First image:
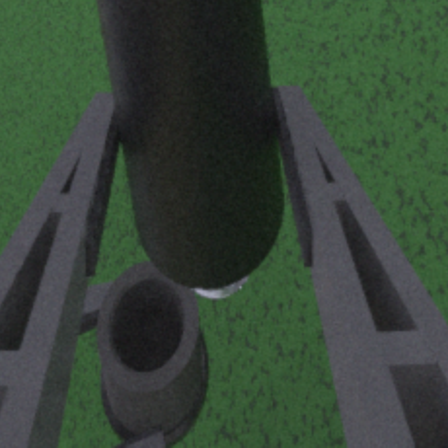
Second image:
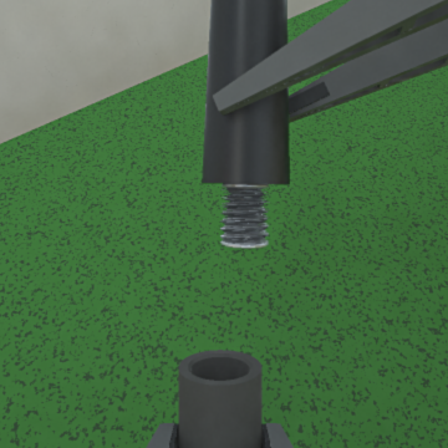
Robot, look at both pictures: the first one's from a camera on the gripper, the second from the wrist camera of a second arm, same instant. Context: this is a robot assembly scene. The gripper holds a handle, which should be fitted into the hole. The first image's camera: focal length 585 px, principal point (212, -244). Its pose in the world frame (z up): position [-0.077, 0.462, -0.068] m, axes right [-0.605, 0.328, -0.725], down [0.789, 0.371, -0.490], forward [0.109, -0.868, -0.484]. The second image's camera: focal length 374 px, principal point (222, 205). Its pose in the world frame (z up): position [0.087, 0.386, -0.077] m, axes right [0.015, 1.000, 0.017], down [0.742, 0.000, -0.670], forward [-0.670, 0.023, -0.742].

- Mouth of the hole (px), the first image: (148, 321)
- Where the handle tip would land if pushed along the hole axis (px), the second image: (244, 345)
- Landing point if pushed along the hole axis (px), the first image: (221, 335)
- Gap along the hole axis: 3.3 cm
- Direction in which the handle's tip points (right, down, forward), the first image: [0.08, 0.90, 0.43]
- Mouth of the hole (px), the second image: (220, 365)
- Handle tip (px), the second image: (244, 244)
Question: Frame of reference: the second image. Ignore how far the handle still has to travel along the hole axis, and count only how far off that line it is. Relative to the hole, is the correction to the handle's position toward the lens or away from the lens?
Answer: Toward the lens
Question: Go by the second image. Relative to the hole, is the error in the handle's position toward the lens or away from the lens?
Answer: Away from the lens
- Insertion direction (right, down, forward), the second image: [0.00, 1.00, -0.01]
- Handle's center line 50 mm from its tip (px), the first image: (193, 91)
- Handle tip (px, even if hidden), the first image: (217, 252)
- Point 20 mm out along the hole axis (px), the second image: (220, 295)
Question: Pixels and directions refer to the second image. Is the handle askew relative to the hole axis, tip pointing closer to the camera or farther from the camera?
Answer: Farther
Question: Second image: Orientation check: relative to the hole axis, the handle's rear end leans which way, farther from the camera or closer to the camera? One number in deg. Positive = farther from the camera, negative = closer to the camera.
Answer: -3
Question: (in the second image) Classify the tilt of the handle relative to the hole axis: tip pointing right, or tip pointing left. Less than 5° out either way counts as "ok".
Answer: ok
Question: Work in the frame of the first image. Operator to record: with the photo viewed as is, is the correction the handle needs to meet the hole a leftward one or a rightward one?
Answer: Leftward
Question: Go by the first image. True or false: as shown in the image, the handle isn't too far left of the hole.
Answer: True
